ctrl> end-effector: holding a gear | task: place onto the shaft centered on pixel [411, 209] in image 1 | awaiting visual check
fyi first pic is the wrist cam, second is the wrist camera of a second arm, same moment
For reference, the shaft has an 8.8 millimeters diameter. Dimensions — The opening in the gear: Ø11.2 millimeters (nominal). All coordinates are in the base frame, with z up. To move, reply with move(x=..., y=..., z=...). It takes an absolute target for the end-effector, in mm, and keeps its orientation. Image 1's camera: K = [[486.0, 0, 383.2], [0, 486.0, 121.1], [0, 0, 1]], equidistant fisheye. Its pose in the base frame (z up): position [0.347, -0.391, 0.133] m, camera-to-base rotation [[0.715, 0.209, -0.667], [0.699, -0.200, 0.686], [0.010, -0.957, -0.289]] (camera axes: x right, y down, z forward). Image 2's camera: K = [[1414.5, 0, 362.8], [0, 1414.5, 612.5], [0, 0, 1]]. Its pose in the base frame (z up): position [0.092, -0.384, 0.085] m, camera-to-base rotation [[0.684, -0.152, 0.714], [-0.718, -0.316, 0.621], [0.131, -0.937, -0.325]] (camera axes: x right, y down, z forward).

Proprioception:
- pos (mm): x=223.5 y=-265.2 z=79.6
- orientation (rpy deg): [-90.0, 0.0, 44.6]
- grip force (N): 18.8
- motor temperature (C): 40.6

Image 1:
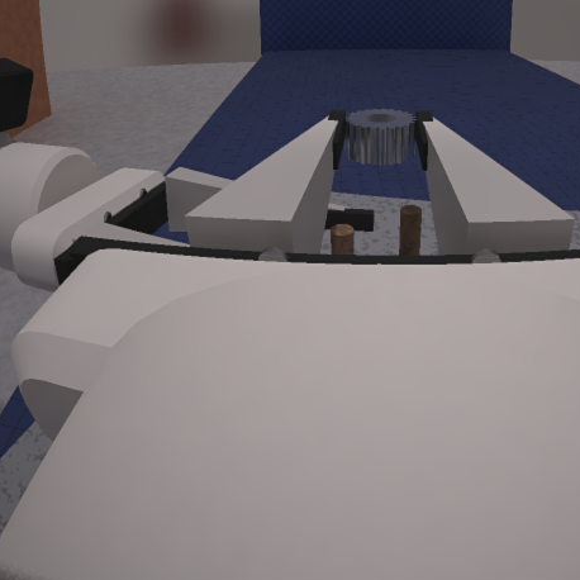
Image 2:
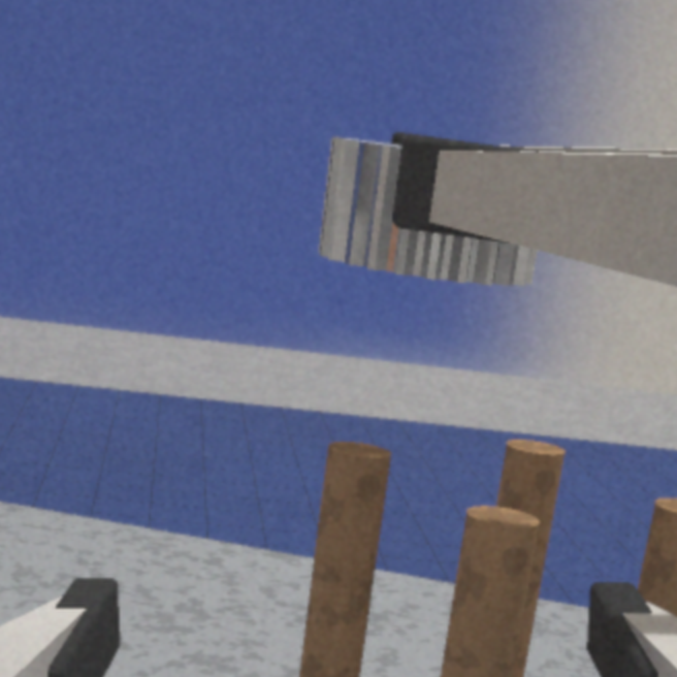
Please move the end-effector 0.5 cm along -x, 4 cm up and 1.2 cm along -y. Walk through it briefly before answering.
Now at x=223.5 y=-265.2 z=79.6
Move by x=-5.0 y=-12.0 z=40.0
x: 223.5 - 5.0 = 218.5
y: -265.2 - 12.0 = -277.2
z: 79.6 + 40.0 = 119.6
Answer: move(x=218.5, y=-277.2, z=119.6)
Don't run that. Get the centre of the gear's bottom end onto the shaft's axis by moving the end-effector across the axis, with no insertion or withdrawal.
move(x=229.3, y=-253.2, z=79.6)
